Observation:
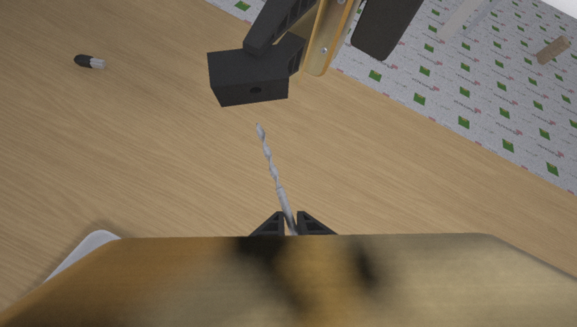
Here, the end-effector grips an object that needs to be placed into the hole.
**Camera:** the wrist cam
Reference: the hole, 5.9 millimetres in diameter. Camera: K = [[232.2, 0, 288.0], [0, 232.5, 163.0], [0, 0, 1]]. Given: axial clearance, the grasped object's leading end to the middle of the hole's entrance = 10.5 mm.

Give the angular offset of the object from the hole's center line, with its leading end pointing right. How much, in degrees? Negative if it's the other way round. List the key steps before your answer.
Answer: Leading end at (258, 124)
50 mm back along its center line: (287, 211)
If it were straight, that would be at (271, 215)
The difference has a component of 16.2 px right
At about 1.95 px/mm, that's 16.2 / 1.95 = 8.3 mm
Its tail end leans asin(8.3 / 50) = 10° that way, so its leading end points left
Final answer: -10

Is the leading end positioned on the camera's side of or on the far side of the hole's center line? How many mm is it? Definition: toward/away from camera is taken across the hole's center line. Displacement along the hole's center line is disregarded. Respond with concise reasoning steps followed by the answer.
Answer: Leading end at (258, 124), hole at (255, 90)
Gap along the axis ≈ 10.5 mm
Pushed straight in, it lands at (255, 106)
Its miss has a component of 16.2 px away from the camera
Scale that way ≈ 0.93 px/mm
Offset = 16.2 / 0.93 = 17.4 mm
Final answer: far side, 17.4 mm

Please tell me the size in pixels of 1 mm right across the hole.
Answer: 2.0

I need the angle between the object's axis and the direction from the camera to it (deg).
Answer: 68°

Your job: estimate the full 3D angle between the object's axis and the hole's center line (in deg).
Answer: 10°
